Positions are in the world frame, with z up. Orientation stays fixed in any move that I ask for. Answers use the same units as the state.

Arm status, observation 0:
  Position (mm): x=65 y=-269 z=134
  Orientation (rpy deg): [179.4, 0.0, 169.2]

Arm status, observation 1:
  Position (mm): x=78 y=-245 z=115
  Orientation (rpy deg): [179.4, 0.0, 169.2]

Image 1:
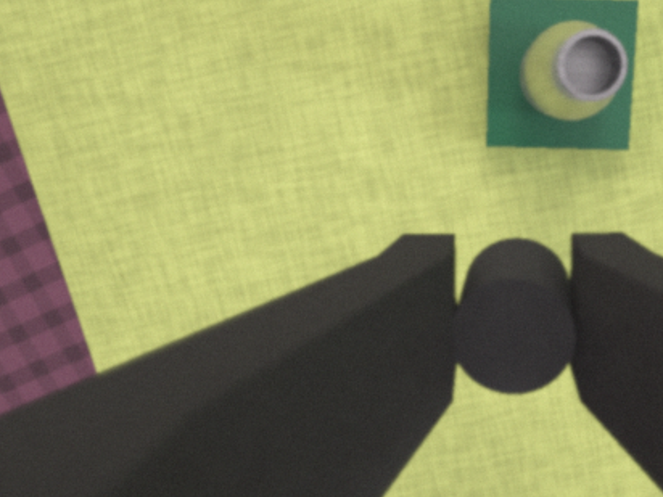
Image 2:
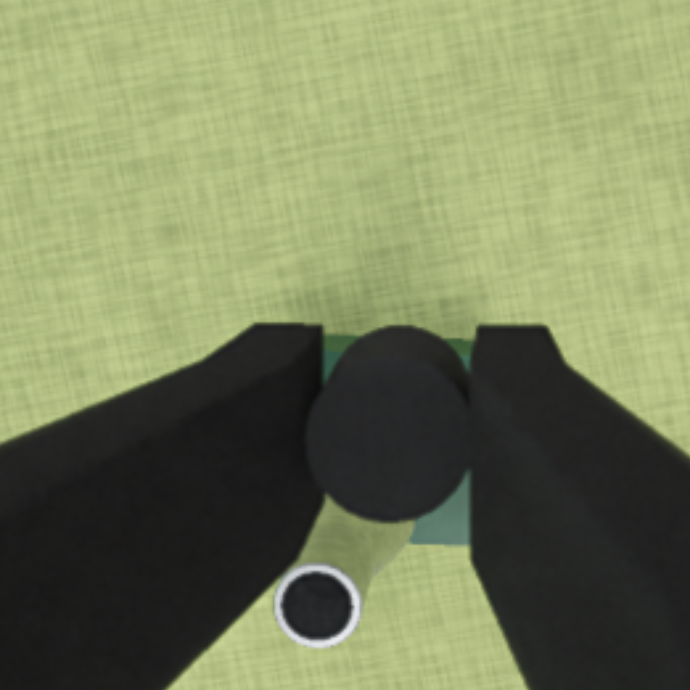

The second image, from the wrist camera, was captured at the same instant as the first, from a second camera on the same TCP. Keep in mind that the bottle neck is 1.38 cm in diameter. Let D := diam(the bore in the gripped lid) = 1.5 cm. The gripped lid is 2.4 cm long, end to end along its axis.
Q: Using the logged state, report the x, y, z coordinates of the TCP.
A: x=78 y=-245 z=115
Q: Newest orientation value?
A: [179.4, 0.0, 169.2]
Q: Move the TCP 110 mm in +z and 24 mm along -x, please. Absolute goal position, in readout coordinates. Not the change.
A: x=54 y=-245 z=225
